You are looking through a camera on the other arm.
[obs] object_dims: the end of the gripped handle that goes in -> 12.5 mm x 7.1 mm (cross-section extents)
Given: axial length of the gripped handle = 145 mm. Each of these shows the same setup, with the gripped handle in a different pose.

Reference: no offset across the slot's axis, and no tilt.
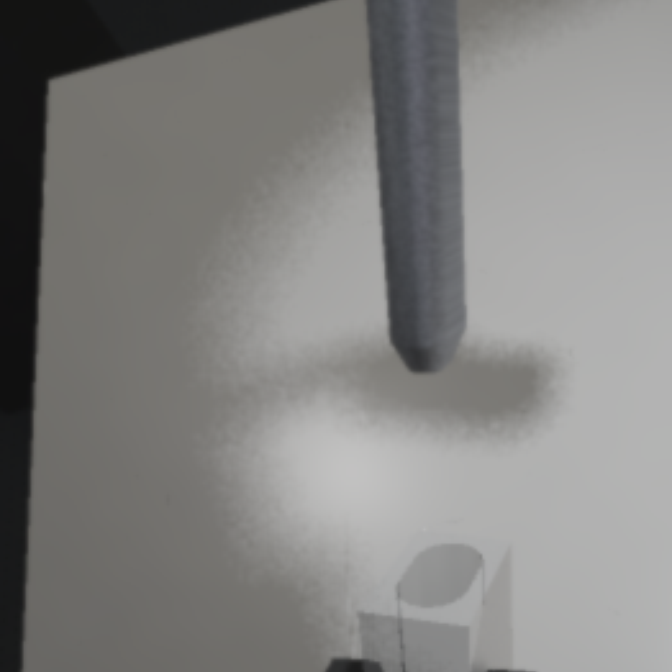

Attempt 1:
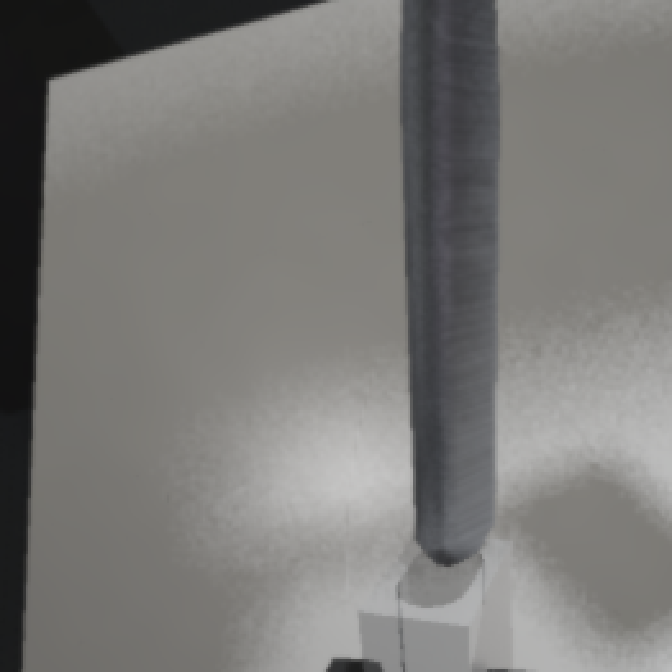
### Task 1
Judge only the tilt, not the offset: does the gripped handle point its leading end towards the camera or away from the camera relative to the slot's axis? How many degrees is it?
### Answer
1° towards

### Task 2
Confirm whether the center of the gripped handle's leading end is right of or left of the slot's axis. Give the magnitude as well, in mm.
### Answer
2.2 mm right

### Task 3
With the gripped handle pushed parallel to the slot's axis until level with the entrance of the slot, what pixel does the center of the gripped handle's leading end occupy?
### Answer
(456, 560)

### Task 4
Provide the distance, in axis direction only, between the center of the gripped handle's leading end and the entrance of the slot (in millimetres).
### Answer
1.2

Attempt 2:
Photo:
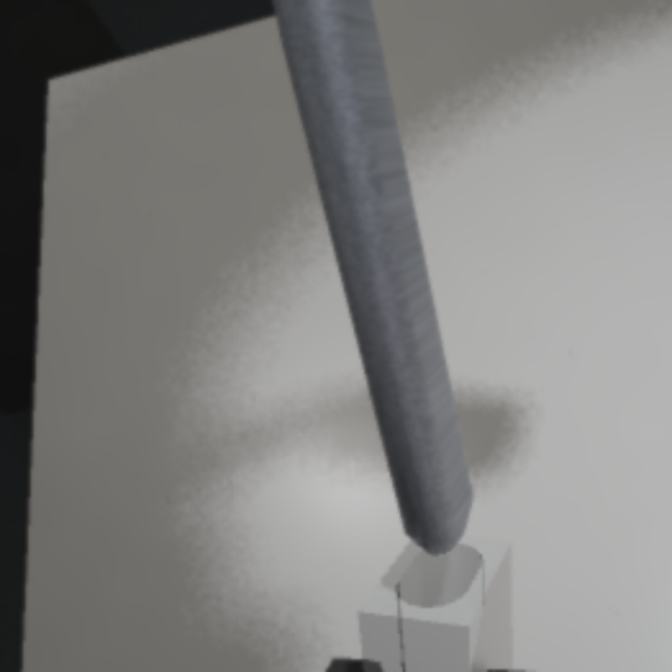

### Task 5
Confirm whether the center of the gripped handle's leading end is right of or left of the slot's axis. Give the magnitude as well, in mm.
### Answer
0.8 mm right

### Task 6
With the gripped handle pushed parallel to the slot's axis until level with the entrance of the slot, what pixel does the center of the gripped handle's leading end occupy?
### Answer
(447, 584)

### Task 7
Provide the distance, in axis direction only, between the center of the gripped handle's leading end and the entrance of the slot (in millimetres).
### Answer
7.2

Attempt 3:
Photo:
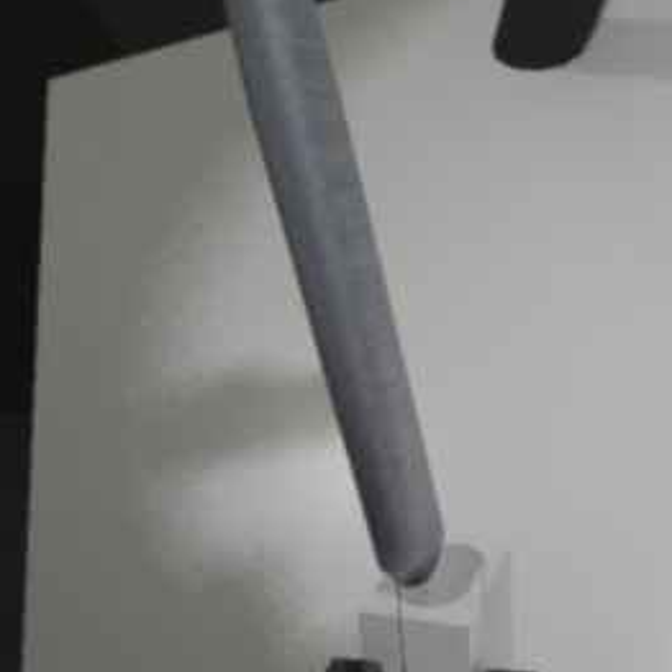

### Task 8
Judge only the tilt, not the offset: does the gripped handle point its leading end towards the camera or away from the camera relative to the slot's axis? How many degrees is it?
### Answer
4° towards

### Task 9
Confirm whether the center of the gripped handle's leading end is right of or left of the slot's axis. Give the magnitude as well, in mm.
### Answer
2.9 mm left

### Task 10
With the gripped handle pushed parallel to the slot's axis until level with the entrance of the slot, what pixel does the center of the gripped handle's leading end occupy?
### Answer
(419, 574)

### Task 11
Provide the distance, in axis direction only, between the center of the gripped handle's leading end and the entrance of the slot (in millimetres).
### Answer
0.5

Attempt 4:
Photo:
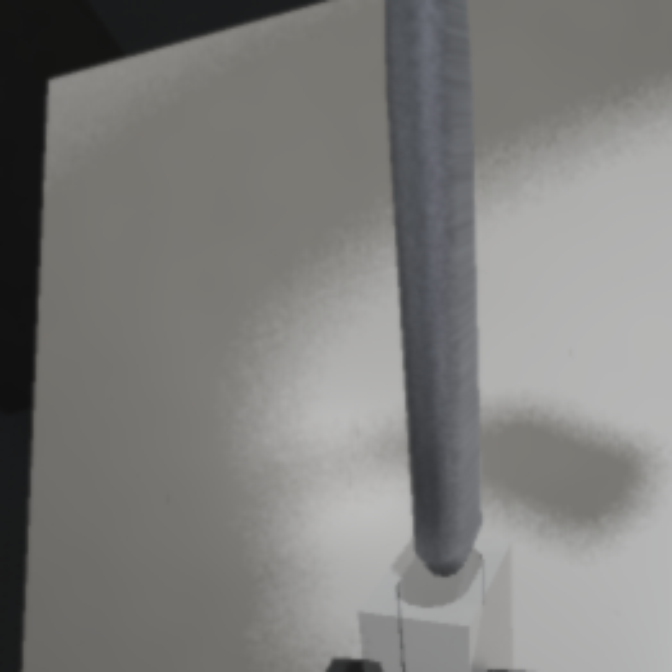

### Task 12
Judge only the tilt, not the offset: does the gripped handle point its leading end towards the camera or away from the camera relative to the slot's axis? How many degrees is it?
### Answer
0°

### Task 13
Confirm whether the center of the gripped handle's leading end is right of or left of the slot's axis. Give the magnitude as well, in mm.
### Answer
1.3 mm right

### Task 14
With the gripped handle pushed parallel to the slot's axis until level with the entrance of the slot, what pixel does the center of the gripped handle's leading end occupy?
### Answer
(450, 572)

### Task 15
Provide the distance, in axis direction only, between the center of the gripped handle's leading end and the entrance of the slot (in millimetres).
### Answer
1.9

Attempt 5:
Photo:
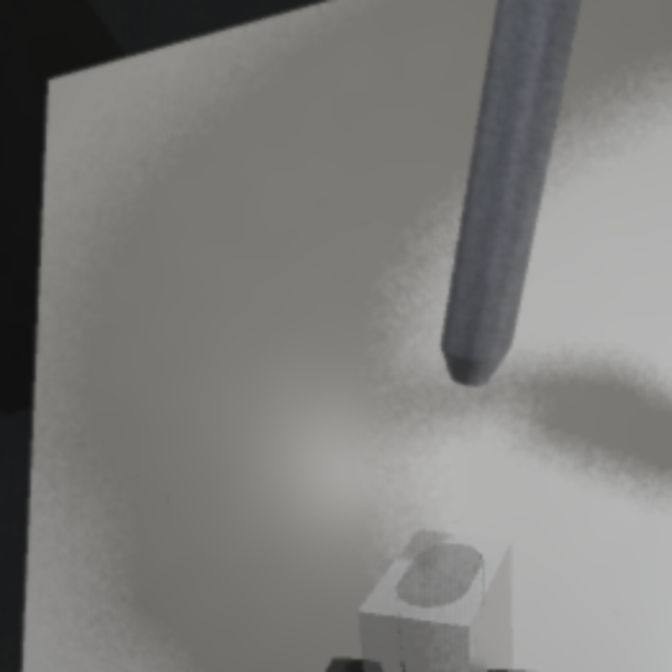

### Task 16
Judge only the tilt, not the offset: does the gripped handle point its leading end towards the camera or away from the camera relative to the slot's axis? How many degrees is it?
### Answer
0°

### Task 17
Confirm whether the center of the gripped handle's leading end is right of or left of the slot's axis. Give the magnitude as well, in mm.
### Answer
4.8 mm right

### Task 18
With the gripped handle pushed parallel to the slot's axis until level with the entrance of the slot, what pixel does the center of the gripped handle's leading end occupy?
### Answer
(477, 584)

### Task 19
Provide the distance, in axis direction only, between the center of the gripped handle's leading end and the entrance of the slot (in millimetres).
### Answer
30.1

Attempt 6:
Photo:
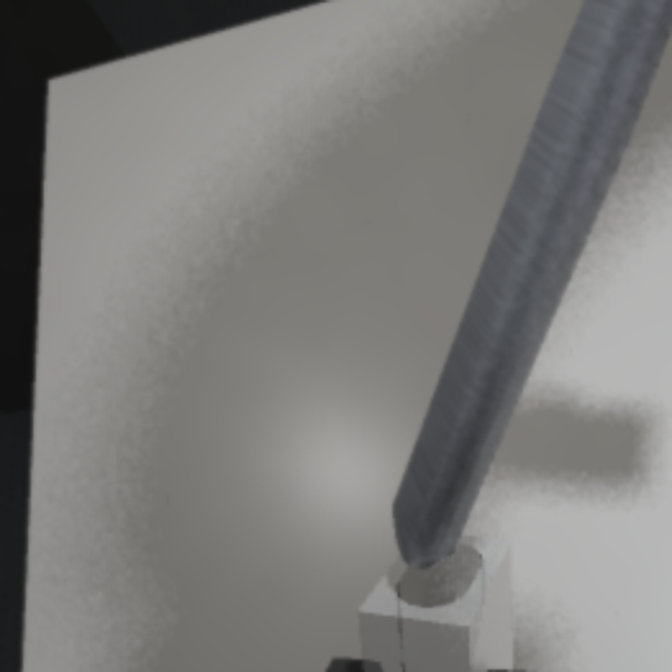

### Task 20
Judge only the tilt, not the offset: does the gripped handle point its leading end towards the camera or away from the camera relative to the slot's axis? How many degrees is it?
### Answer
8° away

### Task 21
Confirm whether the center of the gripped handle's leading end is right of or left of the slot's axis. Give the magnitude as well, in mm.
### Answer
3.3 mm left

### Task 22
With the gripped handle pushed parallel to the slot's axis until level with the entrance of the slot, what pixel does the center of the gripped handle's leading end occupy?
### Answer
(416, 581)

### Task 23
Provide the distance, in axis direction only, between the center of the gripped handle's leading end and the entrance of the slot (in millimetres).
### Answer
5.1

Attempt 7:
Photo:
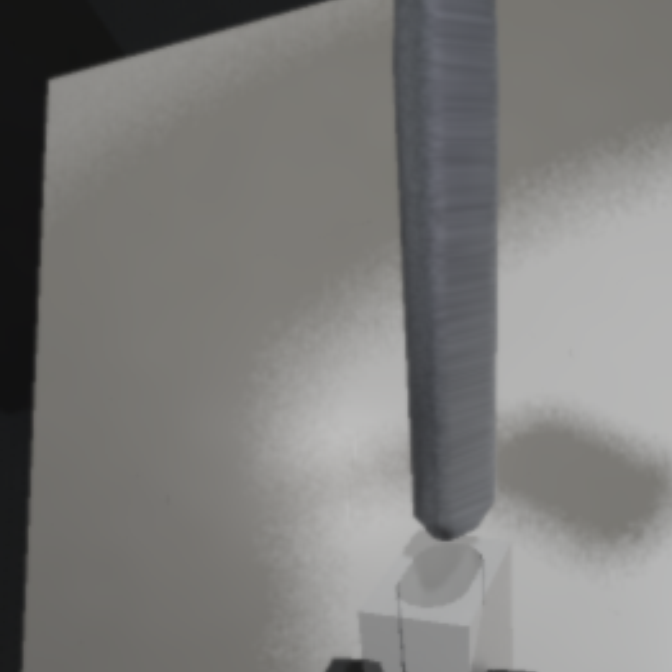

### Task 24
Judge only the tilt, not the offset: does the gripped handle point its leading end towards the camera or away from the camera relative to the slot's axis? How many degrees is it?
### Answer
2° away

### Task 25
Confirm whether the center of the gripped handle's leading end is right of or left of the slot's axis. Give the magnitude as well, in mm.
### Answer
2.3 mm right

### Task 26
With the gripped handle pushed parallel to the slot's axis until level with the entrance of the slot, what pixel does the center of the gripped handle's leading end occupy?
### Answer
(456, 549)

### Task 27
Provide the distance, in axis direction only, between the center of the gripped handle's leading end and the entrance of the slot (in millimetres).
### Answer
3.7
